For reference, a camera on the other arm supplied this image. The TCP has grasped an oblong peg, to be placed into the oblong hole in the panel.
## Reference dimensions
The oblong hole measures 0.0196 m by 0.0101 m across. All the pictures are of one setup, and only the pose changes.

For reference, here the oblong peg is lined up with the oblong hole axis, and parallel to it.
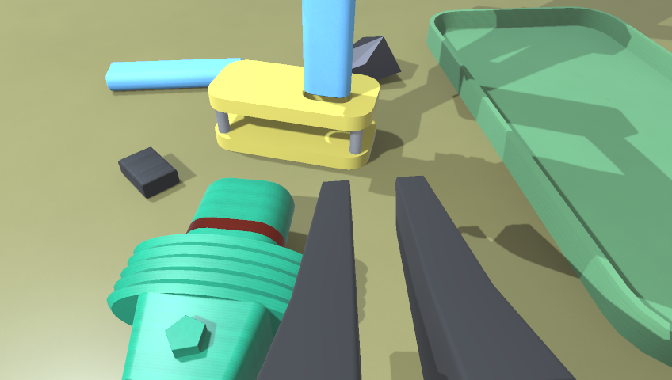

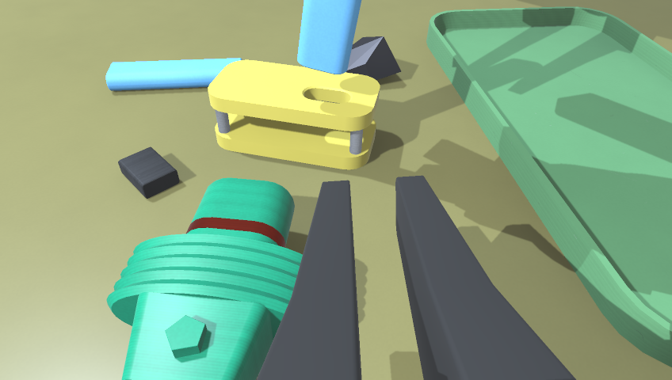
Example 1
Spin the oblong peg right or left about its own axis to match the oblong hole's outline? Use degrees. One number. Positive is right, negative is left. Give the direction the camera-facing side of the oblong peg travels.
-2
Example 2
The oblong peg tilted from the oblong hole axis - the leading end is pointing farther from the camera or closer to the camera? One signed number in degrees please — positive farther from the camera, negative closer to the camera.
+3
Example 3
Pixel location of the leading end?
(322, 65)
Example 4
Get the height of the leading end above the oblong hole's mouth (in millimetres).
16

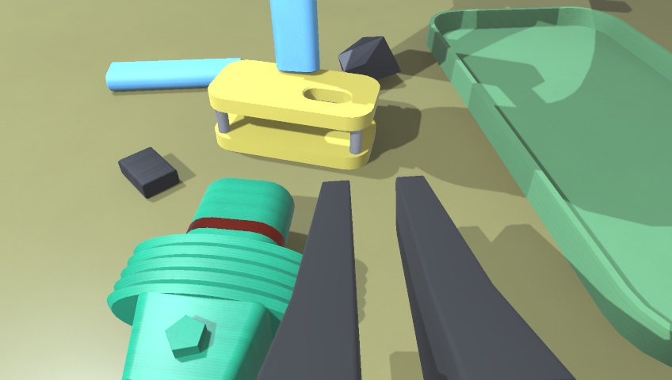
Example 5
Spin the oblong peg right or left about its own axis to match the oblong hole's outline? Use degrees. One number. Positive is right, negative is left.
0
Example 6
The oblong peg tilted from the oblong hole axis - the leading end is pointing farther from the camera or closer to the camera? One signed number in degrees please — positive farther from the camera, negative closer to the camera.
-8
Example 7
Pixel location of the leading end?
(298, 68)
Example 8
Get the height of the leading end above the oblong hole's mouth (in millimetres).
1

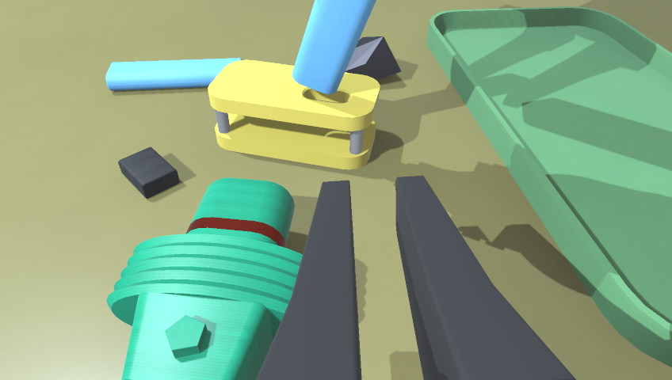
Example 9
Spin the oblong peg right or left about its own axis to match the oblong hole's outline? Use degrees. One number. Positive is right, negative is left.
-4
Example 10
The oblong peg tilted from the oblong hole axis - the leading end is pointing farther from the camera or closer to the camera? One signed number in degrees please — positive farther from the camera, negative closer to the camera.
+15
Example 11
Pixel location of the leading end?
(314, 81)
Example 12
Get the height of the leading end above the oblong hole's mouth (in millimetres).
5

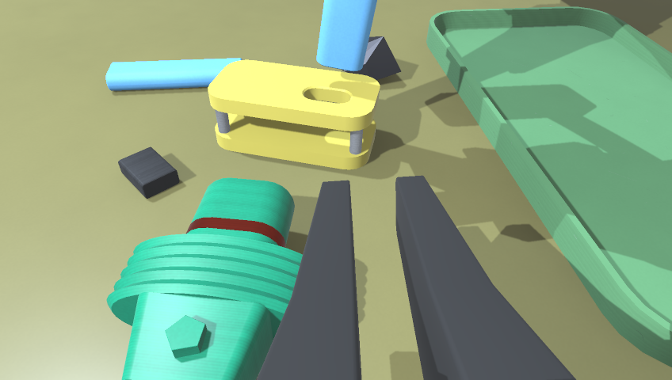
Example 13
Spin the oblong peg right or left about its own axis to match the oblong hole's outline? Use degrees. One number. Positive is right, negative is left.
-8
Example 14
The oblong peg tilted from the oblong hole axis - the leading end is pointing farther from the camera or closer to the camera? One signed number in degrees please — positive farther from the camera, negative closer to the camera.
+2
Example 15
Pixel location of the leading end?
(339, 63)
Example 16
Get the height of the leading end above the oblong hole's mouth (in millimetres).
9

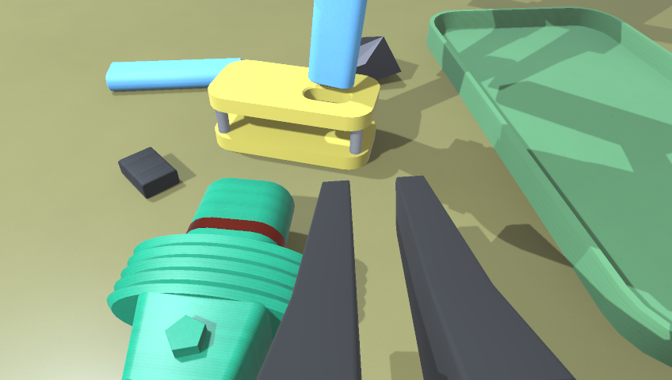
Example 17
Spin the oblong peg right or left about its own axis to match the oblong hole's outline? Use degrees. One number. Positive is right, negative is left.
0
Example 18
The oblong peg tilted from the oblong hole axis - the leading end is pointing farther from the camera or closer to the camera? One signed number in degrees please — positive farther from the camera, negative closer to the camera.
+1
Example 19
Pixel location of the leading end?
(330, 81)
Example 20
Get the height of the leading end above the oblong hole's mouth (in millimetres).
4

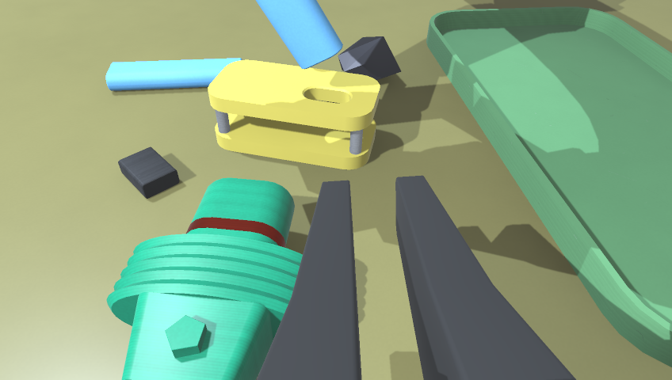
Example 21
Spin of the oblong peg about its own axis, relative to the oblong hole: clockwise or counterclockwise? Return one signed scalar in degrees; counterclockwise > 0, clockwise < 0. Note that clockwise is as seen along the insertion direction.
-2
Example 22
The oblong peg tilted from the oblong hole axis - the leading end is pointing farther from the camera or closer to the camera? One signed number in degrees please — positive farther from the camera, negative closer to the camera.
-6
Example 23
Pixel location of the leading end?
(322, 57)
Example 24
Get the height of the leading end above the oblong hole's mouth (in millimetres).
17

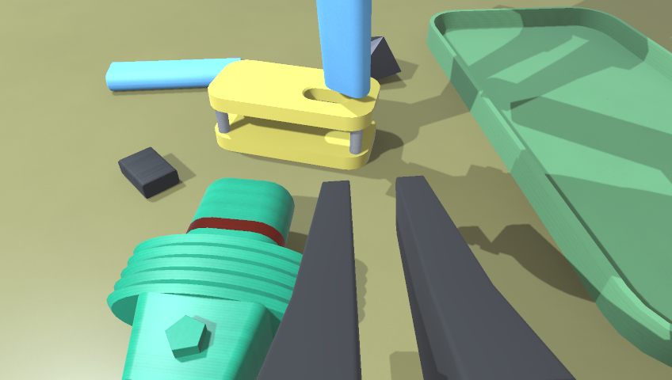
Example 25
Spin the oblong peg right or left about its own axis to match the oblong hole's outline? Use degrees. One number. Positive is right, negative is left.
+15
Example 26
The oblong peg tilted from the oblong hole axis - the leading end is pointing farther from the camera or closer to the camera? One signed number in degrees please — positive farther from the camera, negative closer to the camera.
+18
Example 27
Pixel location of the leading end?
(347, 85)
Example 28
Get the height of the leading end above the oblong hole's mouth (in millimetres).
5
